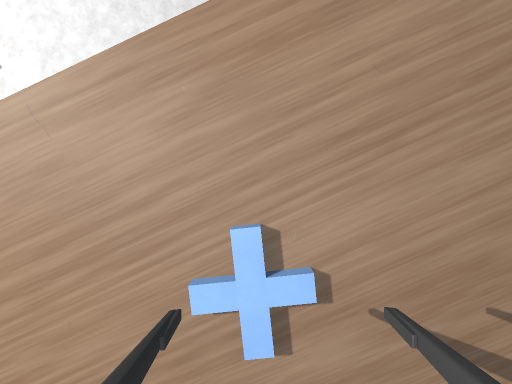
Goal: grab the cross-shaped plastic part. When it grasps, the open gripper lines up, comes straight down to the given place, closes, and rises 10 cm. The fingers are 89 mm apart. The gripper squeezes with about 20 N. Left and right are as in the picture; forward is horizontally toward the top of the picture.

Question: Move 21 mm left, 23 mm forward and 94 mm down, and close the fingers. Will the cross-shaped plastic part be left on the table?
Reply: Yes

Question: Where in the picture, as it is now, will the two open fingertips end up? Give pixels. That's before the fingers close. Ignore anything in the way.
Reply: (192, 223) and (298, 222)

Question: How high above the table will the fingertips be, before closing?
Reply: 6 mm

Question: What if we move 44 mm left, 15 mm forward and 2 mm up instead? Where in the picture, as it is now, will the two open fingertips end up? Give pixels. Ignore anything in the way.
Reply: (78, 282) and (284, 279)

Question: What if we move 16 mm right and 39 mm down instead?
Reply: (228, 277) and (374, 276)

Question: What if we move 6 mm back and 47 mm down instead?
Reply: (205, 281) and (343, 280)

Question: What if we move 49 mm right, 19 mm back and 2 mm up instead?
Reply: (293, 360) and (499, 359)

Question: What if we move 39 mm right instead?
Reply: (269, 314) and (472, 312)

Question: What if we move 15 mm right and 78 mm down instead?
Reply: (234, 257) and (349, 255)

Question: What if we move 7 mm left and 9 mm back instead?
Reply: (167, 334) and (367, 332)
